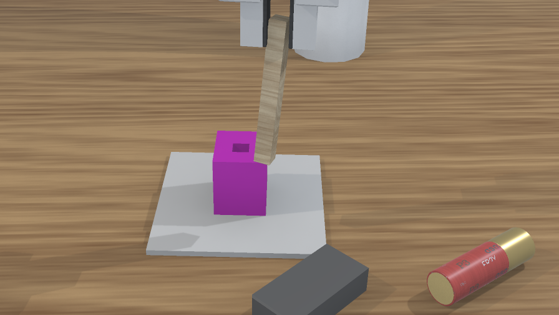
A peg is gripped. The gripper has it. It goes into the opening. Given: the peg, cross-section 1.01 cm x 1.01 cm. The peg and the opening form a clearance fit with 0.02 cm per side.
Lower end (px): (264, 160)
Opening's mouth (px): (240, 147)
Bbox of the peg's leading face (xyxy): [254, 155, 274, 165]
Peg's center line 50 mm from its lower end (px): (273, 82)
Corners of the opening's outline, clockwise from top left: (233, 143), (249, 143), (248, 152), (232, 151)
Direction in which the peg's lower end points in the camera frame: [-0.11, 0.88, 0.46]
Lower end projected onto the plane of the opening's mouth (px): (264, 171)

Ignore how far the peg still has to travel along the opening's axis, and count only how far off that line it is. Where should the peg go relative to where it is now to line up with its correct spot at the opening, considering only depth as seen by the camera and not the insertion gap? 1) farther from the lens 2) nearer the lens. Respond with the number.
1

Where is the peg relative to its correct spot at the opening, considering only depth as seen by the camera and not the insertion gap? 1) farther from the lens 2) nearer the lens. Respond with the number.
2

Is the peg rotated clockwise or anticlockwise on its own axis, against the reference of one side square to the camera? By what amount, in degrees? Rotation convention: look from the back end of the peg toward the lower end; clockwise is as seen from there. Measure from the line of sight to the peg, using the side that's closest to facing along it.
Unclear from this view: somewhere between 39° clockwise and 10° clockwise. I'd look again from closer, or from another side.

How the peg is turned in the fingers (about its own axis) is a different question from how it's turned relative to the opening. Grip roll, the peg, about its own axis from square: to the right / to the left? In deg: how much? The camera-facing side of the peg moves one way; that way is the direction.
Can't tell exactly from this view: somewhere between 32° left and 4° left. A closer look or another angle would help.

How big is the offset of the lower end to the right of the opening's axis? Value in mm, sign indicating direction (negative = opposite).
15

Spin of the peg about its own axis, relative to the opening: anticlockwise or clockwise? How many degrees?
Unclear from this view: somewhere between 39° clockwise and 11° clockwise. I'd look again from closer, or from another side.

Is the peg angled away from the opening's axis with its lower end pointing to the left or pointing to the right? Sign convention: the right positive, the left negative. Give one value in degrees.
-5

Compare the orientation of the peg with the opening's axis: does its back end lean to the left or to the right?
Right

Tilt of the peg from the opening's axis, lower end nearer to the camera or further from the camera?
Nearer

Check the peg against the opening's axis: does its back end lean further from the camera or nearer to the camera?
Further
